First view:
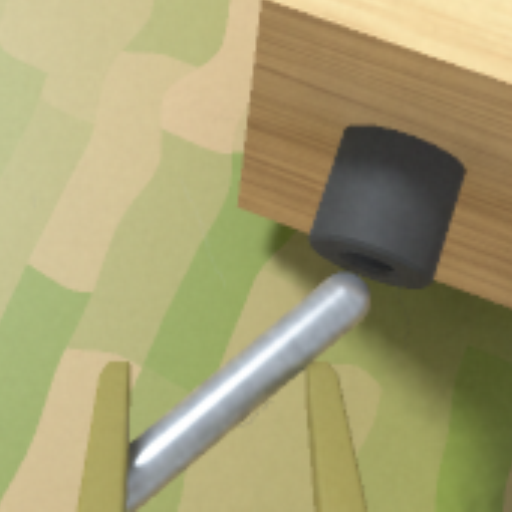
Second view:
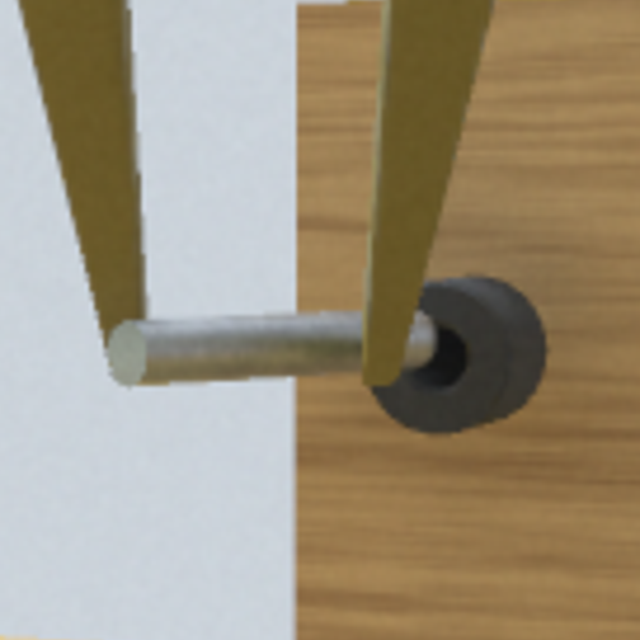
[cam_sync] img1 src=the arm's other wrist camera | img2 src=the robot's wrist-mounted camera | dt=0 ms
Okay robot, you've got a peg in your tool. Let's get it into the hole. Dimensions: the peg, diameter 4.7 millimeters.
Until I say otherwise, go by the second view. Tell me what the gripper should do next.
Tilt the peg's back end 5.2° down in the image and 30.9° towards the camera, pivoting on its tip. Move the peg 2 mm down in the image. Then slide it straight in.

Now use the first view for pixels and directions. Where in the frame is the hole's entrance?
(368, 264)

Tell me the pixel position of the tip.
(364, 283)

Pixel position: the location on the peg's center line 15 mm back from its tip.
(235, 391)

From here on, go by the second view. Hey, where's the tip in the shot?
(428, 338)

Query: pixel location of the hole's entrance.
(435, 358)

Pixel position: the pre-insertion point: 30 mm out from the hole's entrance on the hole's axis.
(307, 382)

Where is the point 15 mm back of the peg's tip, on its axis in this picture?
(275, 346)

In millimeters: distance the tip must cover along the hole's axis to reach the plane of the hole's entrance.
2 mm

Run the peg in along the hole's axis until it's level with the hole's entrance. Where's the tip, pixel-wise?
(436, 336)

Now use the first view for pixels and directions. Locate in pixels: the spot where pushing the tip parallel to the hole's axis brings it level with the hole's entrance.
(371, 260)
